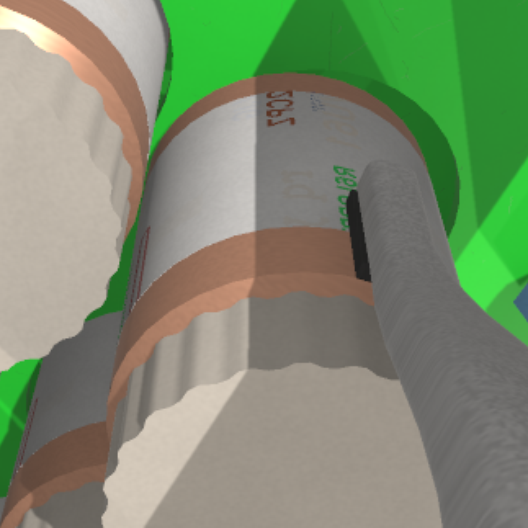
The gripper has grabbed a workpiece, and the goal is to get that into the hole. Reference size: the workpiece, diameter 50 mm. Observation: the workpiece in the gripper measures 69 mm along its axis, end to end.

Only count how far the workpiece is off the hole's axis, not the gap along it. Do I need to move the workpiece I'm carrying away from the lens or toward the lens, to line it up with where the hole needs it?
I need to move it away from the lens.
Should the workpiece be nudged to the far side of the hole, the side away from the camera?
Yes
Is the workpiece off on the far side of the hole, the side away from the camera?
No
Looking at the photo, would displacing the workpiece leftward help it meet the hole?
No
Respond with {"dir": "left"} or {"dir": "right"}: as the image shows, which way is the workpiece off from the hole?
{"dir": "left"}
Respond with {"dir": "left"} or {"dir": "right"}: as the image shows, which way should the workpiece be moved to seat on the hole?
{"dir": "right"}
